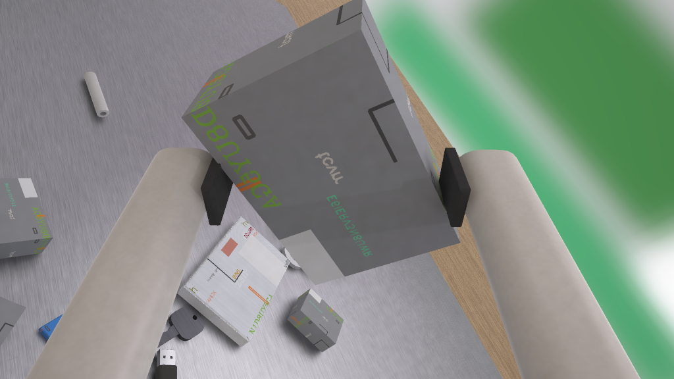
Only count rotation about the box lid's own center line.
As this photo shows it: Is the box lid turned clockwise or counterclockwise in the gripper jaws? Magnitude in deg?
Counterclockwise, 27°
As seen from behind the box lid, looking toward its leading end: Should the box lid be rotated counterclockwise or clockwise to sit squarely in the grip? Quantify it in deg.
Clockwise, 27°
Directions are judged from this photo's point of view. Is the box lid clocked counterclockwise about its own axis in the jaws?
Yes
